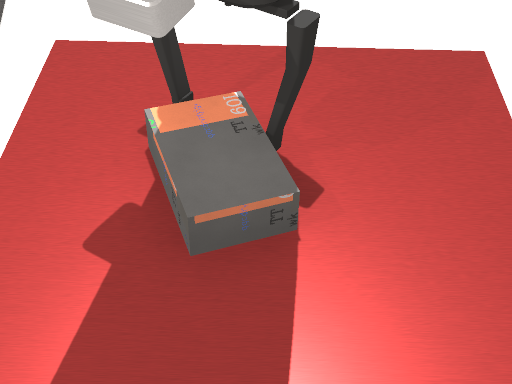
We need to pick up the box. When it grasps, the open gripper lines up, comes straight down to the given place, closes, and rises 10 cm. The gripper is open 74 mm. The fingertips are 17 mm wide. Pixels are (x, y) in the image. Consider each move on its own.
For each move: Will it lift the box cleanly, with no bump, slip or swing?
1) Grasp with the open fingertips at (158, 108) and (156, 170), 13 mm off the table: No
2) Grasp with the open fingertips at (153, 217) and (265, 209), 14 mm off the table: No
